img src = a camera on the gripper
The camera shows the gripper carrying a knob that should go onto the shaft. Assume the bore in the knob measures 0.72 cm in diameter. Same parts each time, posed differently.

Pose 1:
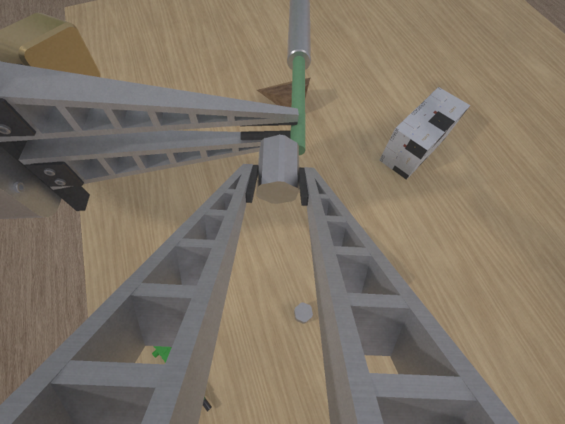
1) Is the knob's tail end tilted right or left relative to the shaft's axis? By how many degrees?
right, 1.3°

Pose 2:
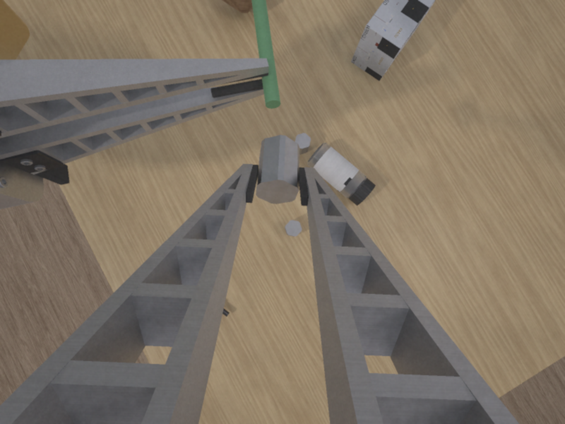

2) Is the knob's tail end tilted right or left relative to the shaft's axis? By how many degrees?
left, 8.3°

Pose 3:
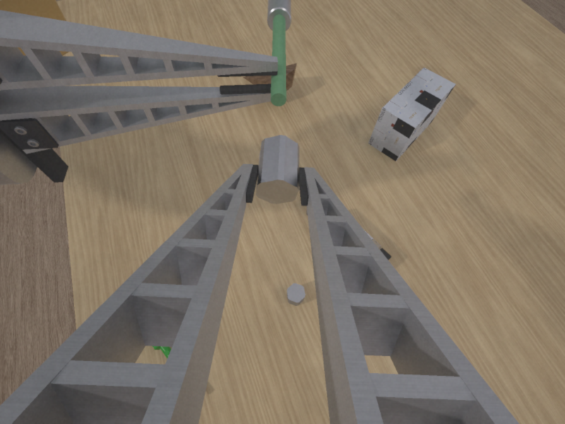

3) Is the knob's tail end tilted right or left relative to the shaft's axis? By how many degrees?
left, 2.1°

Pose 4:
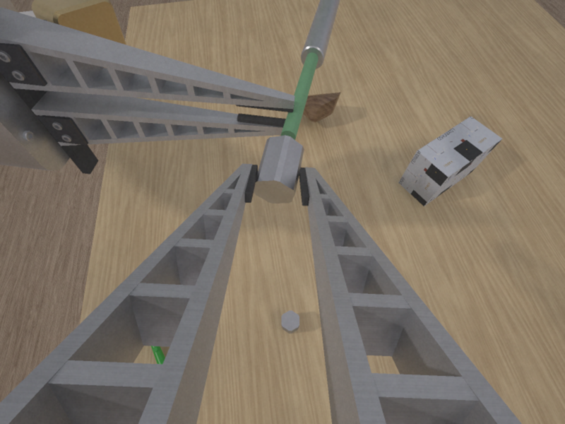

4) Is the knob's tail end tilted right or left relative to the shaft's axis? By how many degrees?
right, 2.7°

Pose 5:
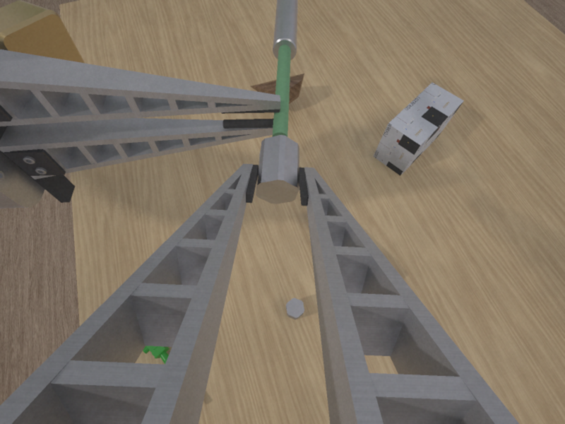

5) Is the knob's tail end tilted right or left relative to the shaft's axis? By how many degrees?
0.0°

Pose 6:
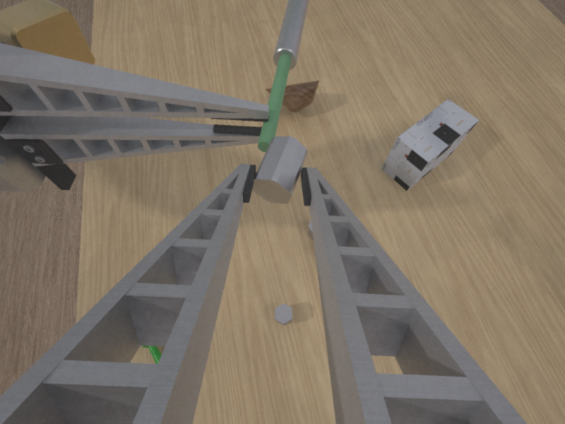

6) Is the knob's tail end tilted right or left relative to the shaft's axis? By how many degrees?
left, 10.1°
